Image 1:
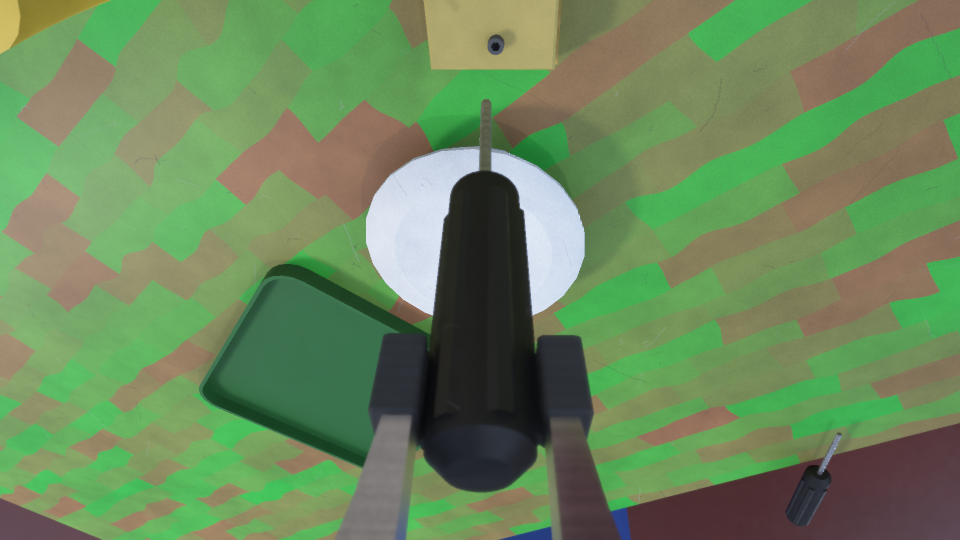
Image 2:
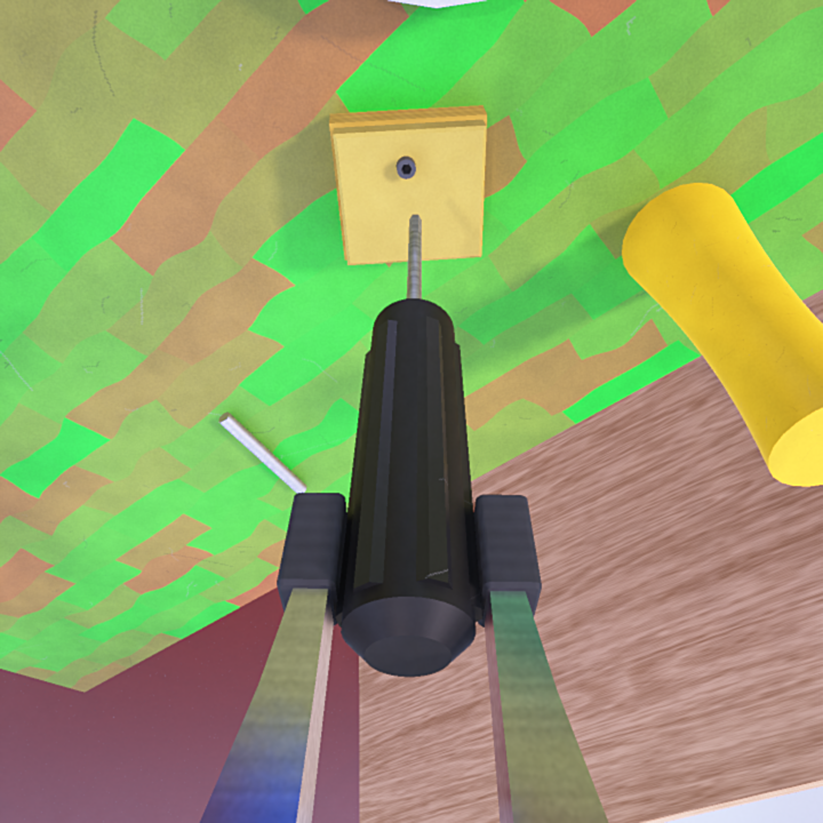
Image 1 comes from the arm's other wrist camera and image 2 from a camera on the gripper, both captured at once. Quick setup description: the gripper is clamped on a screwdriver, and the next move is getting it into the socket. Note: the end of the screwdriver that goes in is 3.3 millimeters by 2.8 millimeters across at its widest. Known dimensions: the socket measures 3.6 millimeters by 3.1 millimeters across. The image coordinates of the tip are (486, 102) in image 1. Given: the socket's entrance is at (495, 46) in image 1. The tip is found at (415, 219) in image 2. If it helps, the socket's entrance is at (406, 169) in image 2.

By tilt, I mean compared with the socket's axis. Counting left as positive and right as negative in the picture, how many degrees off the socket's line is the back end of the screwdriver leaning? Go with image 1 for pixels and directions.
-4°
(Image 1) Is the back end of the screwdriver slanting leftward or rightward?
It slants rightward.
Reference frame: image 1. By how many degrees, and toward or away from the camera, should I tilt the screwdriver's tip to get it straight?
3 degrees, toward the camera.
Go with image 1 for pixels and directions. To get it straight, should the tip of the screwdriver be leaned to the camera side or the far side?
Lean it 3° to the camera side.
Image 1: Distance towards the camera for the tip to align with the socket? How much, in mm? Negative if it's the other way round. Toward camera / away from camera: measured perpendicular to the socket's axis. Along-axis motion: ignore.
0.4
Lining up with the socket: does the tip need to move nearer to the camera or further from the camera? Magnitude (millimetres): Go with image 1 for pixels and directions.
Nearer, 0.4 mm
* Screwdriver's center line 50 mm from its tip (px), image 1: (484, 194)
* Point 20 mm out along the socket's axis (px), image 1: (491, 70)
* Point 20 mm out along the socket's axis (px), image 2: (410, 191)
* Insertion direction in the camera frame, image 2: [-0.06, -0.63, 0.77]
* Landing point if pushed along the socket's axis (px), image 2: (406, 168)
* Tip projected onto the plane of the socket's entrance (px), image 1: (495, 48)
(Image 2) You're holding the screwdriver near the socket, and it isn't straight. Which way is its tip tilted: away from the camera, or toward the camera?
toward
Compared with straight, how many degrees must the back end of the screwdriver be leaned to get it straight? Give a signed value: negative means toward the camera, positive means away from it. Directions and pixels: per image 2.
-2°
